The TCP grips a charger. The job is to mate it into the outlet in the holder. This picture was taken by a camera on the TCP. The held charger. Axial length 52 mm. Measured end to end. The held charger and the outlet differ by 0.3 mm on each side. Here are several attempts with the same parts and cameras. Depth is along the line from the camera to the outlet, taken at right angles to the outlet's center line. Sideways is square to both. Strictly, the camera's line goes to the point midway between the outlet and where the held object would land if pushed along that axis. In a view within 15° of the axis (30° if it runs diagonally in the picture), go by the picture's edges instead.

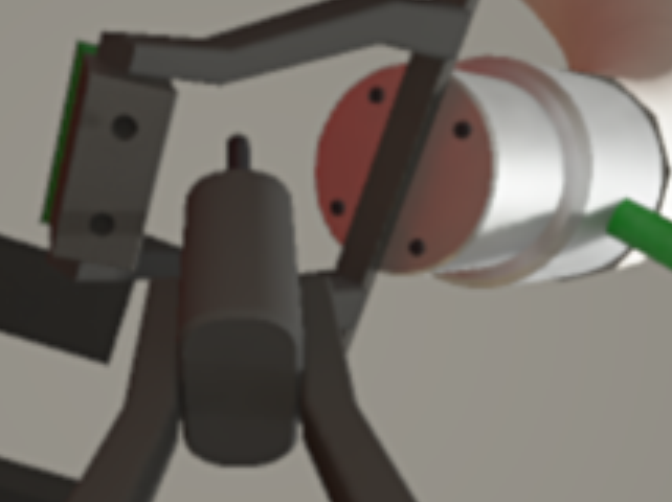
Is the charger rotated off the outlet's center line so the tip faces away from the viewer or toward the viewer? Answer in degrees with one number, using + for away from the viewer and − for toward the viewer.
-13
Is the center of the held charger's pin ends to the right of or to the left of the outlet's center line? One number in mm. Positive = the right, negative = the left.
21
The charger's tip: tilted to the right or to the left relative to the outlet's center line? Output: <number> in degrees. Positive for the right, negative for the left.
16
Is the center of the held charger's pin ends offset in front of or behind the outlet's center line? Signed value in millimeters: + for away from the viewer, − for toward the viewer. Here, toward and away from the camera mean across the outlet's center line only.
10

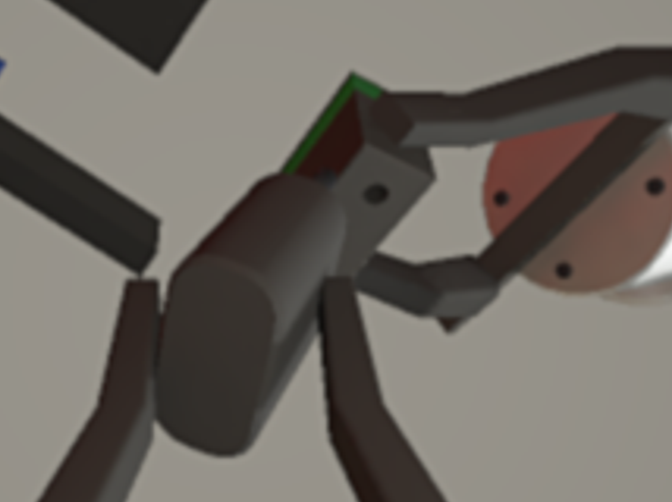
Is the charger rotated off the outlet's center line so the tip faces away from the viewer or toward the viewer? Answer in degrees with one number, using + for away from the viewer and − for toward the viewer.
17
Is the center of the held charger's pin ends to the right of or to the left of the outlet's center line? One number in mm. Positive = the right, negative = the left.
-6
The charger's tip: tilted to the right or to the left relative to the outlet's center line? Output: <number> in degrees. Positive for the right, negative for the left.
18
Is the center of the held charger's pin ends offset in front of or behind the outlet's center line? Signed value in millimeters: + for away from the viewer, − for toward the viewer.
-4

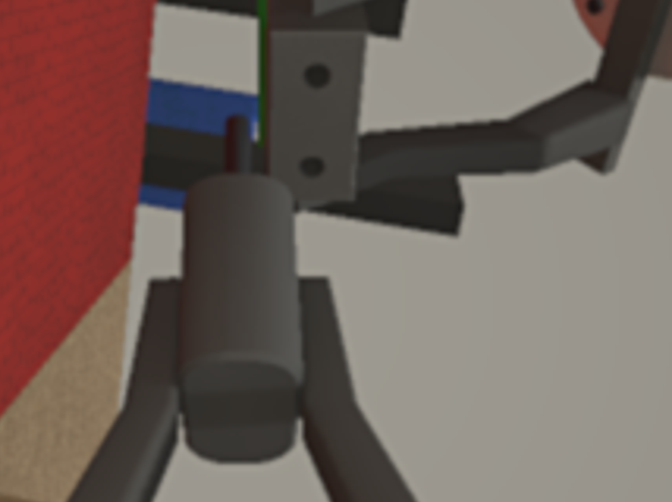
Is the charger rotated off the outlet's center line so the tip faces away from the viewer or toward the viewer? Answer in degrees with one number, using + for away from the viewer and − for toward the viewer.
-12
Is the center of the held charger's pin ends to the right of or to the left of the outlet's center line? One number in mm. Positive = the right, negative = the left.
-14
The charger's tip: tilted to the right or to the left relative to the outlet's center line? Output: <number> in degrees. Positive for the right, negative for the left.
1
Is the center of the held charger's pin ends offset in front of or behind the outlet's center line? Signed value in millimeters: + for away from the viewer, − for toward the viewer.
5

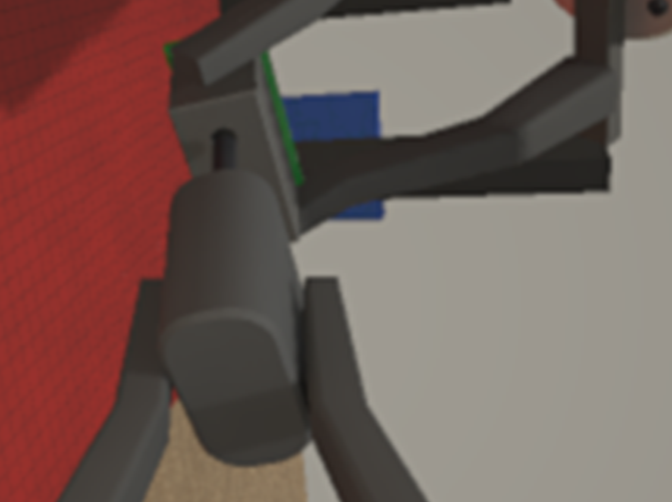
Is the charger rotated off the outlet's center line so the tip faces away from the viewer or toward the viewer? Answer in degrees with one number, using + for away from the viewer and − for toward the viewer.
0
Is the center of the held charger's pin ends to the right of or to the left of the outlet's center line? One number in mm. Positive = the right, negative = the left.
0
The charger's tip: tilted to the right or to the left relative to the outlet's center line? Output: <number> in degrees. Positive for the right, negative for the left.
0
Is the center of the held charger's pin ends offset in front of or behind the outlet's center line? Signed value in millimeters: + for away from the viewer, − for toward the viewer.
0

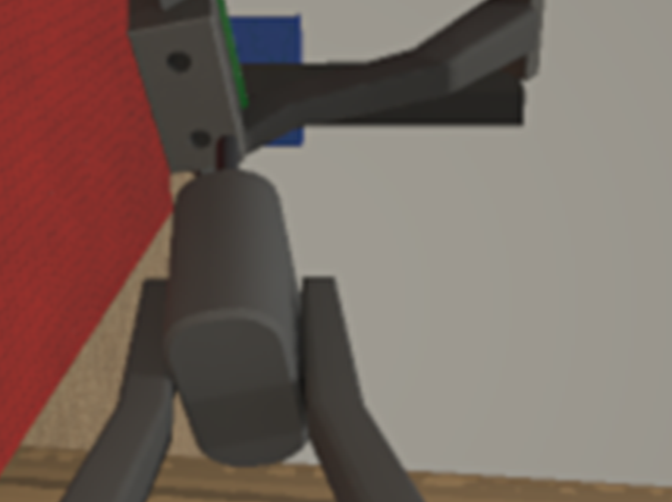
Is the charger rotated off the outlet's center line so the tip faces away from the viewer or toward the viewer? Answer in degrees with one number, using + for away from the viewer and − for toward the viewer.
5
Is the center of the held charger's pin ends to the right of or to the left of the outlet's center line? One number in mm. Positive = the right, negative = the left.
8
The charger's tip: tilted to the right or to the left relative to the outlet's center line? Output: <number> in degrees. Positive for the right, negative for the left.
3
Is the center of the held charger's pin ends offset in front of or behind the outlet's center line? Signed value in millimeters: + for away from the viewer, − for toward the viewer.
3

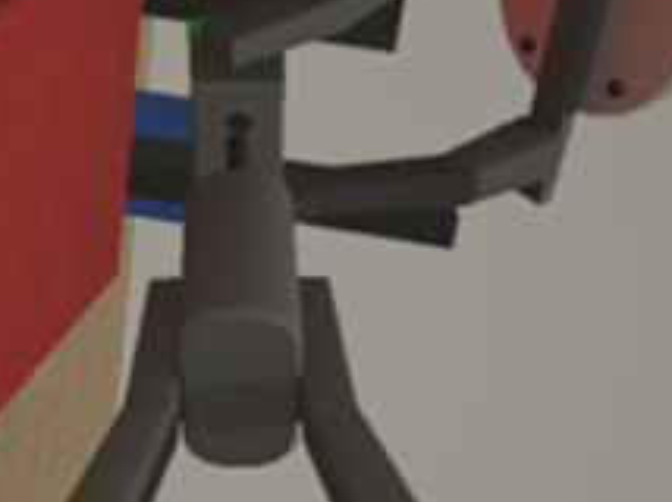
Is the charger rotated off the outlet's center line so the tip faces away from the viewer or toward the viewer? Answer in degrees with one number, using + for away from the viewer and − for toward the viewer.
0
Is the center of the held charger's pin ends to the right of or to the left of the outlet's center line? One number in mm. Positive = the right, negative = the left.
0
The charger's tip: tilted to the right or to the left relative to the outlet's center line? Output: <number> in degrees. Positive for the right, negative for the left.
0
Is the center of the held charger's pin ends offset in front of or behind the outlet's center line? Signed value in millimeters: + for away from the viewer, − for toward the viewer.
0

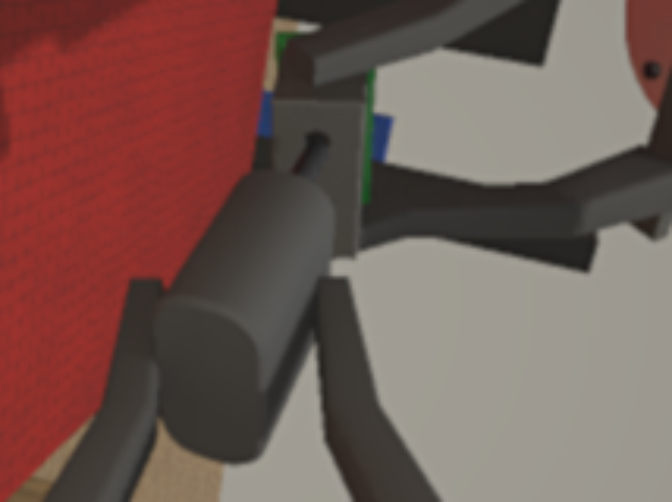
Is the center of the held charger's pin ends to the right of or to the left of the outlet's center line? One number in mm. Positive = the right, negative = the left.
0
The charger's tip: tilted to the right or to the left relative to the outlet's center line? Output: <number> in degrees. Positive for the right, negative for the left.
13
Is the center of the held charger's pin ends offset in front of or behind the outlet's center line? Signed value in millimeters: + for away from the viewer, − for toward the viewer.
0

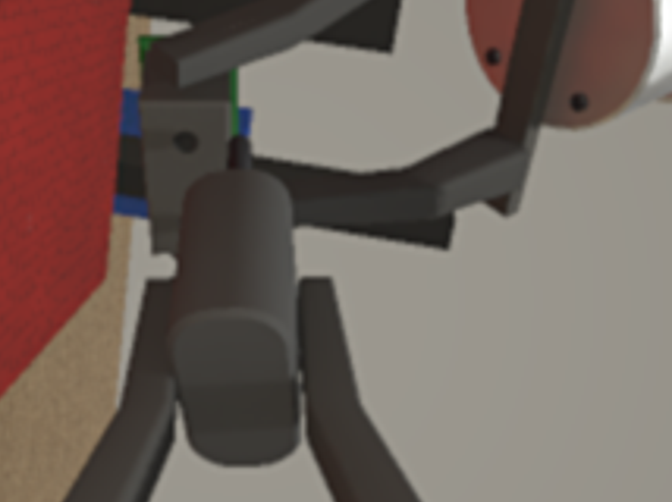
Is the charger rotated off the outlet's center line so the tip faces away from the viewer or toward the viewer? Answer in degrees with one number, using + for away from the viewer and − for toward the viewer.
0
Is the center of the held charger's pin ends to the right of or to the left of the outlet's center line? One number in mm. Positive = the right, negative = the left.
11
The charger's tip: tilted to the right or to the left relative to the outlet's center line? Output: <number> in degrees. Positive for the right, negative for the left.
2
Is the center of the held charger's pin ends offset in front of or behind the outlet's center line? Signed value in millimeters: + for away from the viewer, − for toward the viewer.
-2
